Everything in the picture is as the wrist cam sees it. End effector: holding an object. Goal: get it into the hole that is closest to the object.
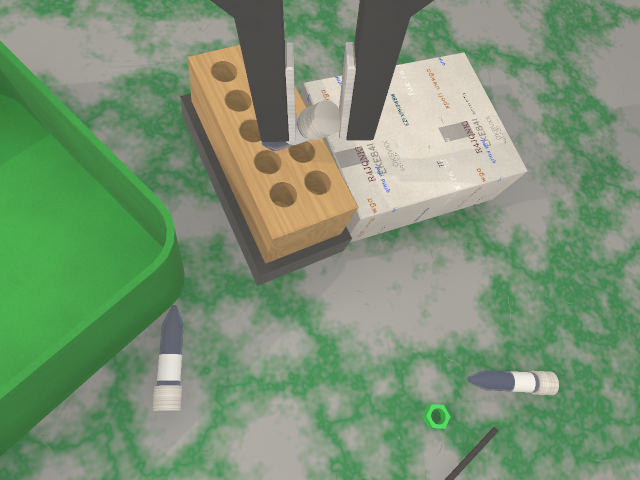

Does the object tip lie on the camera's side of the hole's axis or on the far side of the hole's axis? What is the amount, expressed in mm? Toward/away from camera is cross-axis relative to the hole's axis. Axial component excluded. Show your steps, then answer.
Tip at (264, 143), hole at (268, 161)
Gap along the axis ≈ 5.9 mm
Pushed straight in, it lands at (262, 151)
Its miss has a component of 8.9 px away from the camera
Scale that way ≈ 2.26 px/mm
Offset = 8.9 / 2.26 = 3.9 mm
=> 3.9 mm to the far side
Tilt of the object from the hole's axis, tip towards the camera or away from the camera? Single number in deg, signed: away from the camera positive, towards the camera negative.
14
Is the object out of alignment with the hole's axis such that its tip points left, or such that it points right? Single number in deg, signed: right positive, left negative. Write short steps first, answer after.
Tip at (264, 143)
30 mm back along its center line: (308, 125)
If it were straight, that would be at (272, 93)
The difference has a component of 40.8 px right
At about 3.11 px/mm, that's 40.8 / 3.11 = 13.1 mm
Its top leans asin(13.1 / 30) = 26° that way, so its tip points left
=> -26
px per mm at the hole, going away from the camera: 2.3
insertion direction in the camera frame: [-0.19, 0.34, 0.92]
